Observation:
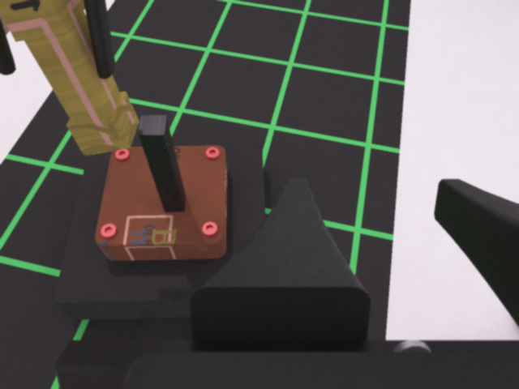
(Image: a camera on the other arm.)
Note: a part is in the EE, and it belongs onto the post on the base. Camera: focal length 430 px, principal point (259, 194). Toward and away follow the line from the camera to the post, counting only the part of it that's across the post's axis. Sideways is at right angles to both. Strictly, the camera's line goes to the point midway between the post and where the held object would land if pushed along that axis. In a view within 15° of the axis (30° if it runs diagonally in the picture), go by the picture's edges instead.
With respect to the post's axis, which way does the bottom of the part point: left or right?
Right

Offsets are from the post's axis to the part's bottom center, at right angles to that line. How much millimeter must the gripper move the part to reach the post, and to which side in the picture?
12.4 mm to the right

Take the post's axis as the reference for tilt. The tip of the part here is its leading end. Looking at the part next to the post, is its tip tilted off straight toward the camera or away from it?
Its tip is tilted off toward the camera.

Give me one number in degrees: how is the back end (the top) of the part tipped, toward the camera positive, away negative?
-17°

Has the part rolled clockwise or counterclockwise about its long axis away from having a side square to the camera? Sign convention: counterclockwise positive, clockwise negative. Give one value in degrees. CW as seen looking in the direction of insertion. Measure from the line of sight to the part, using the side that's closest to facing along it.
-28

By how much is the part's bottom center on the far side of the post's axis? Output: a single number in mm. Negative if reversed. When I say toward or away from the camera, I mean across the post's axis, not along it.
-3.3

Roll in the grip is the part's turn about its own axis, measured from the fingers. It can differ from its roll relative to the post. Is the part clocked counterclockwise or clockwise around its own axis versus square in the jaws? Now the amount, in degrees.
3° clockwise

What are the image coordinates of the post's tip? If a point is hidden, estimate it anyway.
(152, 124)

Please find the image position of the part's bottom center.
(112, 138)

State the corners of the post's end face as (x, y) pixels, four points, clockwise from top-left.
(140, 115), (166, 115), (164, 134), (137, 135)

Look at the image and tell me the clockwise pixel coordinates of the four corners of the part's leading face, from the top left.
(96, 127), (140, 120), (130, 149), (82, 156)

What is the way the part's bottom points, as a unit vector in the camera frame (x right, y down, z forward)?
[0.18, 0.71, 0.68]

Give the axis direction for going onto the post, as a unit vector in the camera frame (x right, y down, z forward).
[-0.02, 0.54, 0.84]

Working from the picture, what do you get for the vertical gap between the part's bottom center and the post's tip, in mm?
3.0

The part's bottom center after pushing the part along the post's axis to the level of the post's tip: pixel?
(115, 144)
